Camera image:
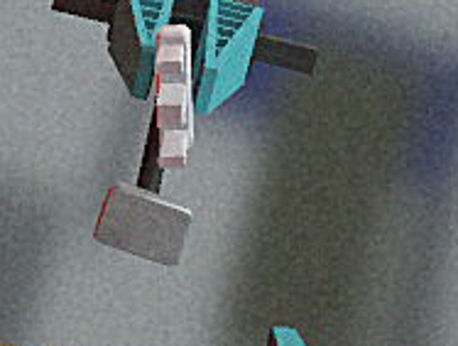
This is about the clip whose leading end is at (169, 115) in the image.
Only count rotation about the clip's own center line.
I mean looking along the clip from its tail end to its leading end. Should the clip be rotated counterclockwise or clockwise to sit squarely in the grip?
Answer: counterclockwise
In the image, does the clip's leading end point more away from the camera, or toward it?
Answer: toward
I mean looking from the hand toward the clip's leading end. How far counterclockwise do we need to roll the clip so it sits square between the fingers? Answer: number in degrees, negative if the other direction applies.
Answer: 15.9
